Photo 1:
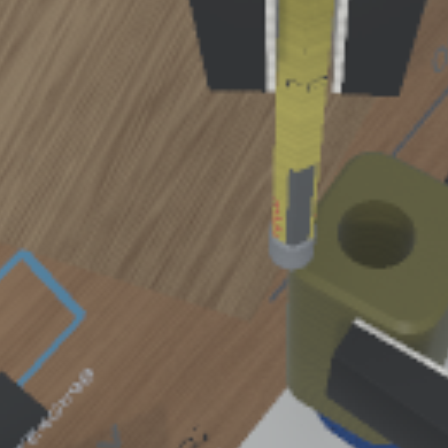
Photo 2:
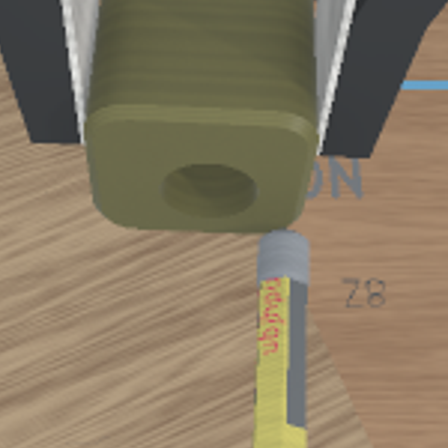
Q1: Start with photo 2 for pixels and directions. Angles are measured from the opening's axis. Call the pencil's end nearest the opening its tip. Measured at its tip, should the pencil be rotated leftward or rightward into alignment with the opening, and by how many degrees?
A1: Leftward, 1.9°
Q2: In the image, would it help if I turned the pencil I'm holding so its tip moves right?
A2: No
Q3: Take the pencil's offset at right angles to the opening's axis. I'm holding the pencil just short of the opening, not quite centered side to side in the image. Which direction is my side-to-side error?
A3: Rightward.
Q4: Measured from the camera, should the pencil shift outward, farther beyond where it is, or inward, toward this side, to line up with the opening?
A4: Inward
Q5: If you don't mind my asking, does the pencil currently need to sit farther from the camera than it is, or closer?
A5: closer
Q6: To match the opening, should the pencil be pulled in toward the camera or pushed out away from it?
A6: Pulled in
